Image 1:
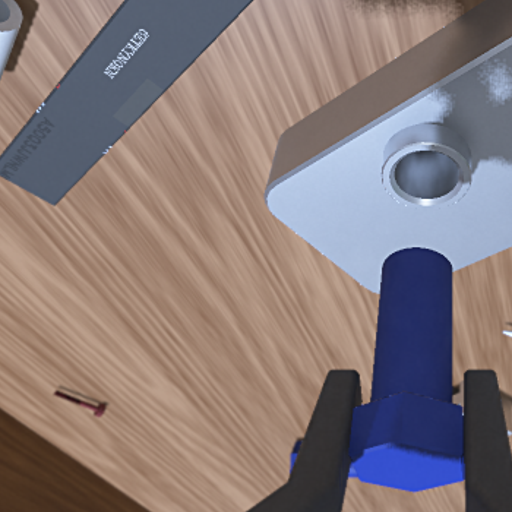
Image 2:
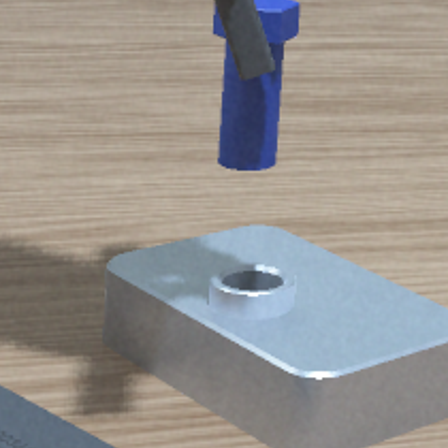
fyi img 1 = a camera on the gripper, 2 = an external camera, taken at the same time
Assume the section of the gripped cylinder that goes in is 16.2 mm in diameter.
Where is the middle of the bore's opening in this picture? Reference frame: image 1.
(426, 178)
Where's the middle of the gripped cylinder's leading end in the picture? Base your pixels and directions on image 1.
(417, 270)
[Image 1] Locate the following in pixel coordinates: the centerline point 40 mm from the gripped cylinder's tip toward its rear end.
(410, 433)
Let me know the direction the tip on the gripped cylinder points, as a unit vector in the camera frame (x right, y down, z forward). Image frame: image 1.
[0.03, -0.78, 0.63]
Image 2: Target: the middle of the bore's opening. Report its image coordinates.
(253, 277)
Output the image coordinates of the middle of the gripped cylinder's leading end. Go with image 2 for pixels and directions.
(247, 162)
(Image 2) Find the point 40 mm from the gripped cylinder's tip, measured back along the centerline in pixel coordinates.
(256, 25)
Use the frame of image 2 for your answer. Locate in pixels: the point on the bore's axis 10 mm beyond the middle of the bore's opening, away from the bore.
(255, 244)
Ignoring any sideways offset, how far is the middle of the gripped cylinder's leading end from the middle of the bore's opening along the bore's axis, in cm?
3.51 cm
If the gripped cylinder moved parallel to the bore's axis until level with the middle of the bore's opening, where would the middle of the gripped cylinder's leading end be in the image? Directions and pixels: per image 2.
(239, 279)
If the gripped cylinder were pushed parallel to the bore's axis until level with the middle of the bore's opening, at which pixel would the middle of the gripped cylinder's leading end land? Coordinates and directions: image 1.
(422, 167)
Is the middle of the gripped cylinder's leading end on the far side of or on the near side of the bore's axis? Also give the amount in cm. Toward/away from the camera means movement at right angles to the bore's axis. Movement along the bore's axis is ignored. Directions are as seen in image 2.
Near side, 0.12 cm
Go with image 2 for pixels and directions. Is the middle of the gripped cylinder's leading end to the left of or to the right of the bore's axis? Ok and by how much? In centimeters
Left, 0.39 cm
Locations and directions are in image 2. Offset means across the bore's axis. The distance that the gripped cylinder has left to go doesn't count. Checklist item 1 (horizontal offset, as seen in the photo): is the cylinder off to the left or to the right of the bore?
Left
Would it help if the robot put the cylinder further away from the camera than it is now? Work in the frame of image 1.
Yes
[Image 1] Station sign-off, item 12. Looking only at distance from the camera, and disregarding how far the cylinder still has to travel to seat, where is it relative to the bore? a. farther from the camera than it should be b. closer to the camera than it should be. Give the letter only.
b
